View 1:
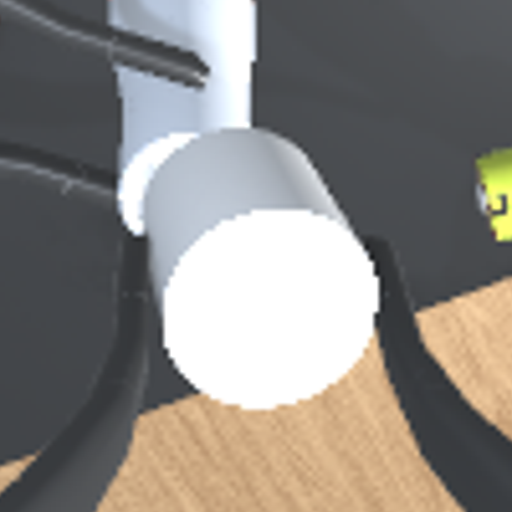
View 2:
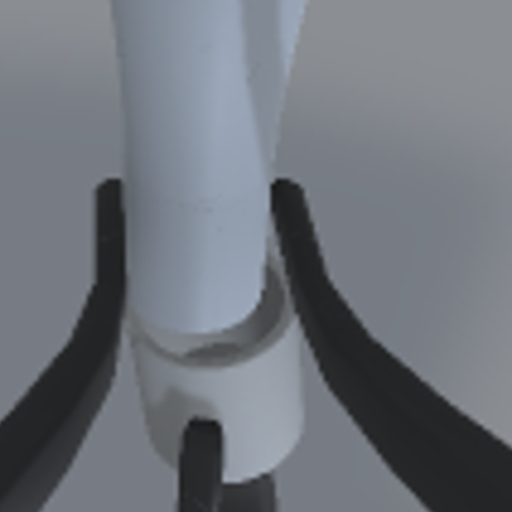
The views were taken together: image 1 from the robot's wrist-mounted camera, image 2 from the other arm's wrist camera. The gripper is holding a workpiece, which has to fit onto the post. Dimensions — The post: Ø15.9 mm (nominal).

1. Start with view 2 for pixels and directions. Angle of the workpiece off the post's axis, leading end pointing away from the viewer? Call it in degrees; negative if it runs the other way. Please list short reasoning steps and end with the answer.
Leading end at [209, 299]
20 mm back along its center line: [223, 406]
If it were straight, that would be at [202, 417]
The difference has a component of 11.3 px away from the viewer
At about 6.06 px/mm, that's 11.3 / 6.06 = 1.9 mm
Its tail end leans asin(1.9 / 20) = 5° that way, so its leading end points toward the viewer
=> -5
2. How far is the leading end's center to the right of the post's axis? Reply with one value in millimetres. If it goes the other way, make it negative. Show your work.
Leading end at [209, 299], post at [191, 284]
Gap along the axis ≈ 5.9 mm
Pushed straight on, it lands at [212, 261]
Its miss has a component of 19.2 px to the right
Scale that way ≈ 8.72 px/mm
Offset = 19.2 / 8.72 = 2.2 mm
=> 2.2
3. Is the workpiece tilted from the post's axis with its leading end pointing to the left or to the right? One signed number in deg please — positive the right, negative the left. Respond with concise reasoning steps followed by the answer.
Leading end at [209, 299]
20 mm back along its center line: [223, 406]
If it were straight, that would be at [202, 417]
The difference has a component of 20.6 px to the right
At about 7.85 px/mm, that's 20.6 / 7.85 = 2.6 mm
Its tail end leans asin(2.6 / 20) = 7° that way, so its leading end points to the left
=> -7
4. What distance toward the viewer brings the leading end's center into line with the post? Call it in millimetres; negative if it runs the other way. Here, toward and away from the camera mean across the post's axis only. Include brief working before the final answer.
View 2: leading end at [209, 299], post at [191, 284]
View 1: leading end at [232, 213], post at [188, 197]
Let g be the gap along the axis, d the offset away from view 2's camera, and s the offset to the right in view 2
s ≈ 2.2 mm
In view 2 it looks 1.5 mm out along the axis: 0.74 g - 0.67 d + 0.01 s = 1.5
In view 1 it looks 4.6 mm across the axis (right is positive): 0.97 d + 0.23 s = 4.6
Solving: g = 5.8 mm, d = 4.2 mm
=> 4.2
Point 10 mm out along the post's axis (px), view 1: [190, 245]
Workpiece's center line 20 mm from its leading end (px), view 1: [268, 302]
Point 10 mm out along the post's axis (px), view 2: [188, 349]
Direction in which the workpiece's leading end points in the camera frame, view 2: [-0.12, -0.81, -0.57]
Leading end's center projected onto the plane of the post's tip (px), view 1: [229, 186]
